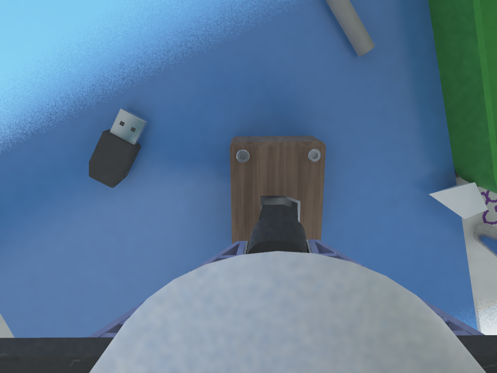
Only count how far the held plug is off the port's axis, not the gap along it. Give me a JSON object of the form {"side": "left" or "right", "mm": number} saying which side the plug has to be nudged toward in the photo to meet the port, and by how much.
{"side": "right", "mm": 0.8}
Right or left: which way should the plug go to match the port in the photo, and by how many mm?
Right, 0.8 mm
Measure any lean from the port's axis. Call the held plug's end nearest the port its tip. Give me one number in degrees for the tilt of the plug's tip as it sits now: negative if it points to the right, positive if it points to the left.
-9°
